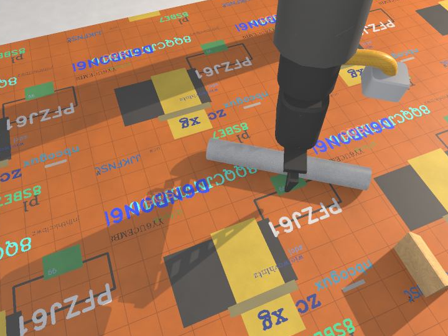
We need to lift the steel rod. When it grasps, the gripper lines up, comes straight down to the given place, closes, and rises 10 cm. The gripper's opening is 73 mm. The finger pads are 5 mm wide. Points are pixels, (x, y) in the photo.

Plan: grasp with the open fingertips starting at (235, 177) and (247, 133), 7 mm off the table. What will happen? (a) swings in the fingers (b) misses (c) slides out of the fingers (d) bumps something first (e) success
a
